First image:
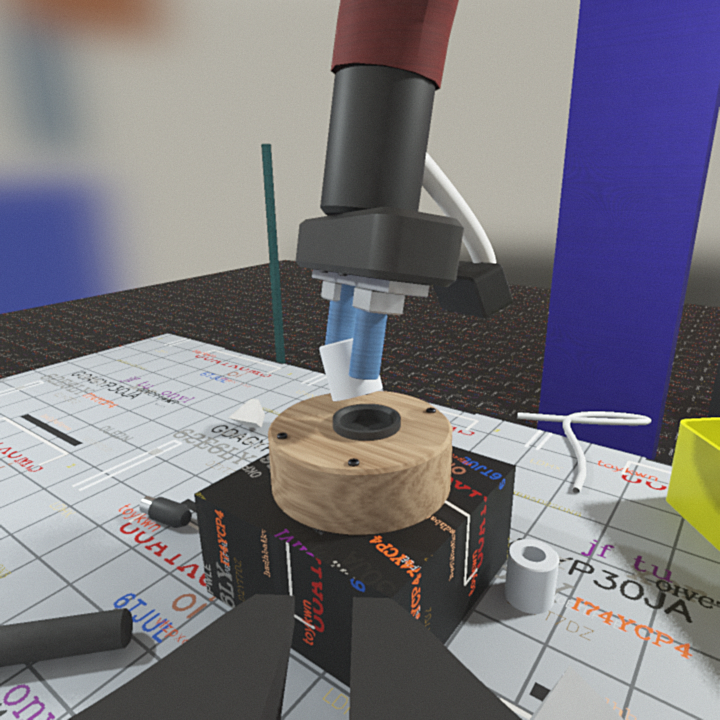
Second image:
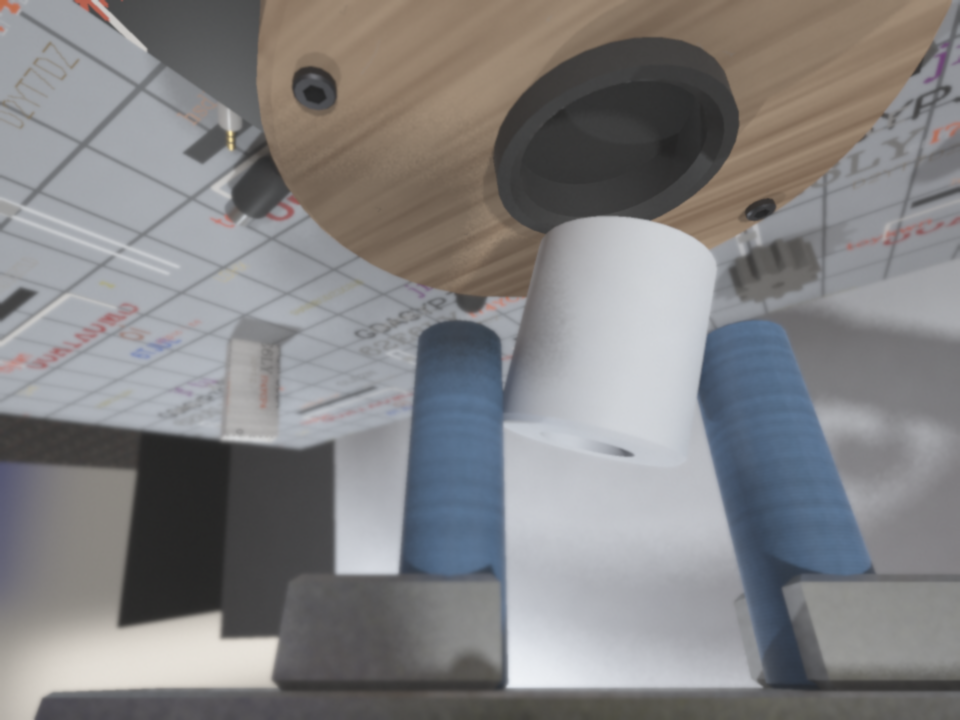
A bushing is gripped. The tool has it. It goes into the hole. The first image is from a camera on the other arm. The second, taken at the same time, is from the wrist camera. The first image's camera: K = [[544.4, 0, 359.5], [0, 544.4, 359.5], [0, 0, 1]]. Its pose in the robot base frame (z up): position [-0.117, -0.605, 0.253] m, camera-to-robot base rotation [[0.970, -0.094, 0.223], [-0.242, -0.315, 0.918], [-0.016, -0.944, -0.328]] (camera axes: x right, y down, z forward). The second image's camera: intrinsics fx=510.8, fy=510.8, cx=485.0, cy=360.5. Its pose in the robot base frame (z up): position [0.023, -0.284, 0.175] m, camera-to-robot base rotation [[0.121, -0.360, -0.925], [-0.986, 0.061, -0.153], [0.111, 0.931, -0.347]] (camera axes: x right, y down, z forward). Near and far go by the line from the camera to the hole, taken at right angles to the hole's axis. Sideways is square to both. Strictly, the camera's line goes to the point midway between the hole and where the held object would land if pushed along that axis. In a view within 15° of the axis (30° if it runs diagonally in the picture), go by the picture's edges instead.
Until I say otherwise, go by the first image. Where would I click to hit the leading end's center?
[357, 394]

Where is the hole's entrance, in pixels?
[366, 417]

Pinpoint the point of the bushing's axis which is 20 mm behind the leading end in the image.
[348, 360]

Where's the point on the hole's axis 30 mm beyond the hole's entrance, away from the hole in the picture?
[365, 369]

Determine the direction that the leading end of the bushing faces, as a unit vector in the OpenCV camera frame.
[0.25, 0.97, 0.03]

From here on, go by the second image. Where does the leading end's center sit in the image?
[623, 264]

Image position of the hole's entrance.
[613, 169]

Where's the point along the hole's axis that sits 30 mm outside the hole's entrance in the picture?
[652, 327]

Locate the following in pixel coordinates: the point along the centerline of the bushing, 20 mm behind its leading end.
[600, 374]

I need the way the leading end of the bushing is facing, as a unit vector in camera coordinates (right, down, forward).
[0.25, -0.94, 0.23]

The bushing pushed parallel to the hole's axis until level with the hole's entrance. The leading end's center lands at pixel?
[605, 190]

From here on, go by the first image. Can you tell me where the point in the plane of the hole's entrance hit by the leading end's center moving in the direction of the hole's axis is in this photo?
[358, 418]

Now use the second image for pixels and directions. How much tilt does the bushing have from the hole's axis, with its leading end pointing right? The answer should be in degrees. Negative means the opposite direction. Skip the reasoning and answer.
22

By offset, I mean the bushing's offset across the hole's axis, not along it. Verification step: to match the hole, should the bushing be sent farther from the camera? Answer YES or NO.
NO

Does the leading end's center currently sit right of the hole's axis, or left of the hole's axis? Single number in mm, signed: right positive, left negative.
-2.0

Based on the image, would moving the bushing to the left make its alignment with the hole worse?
Yes
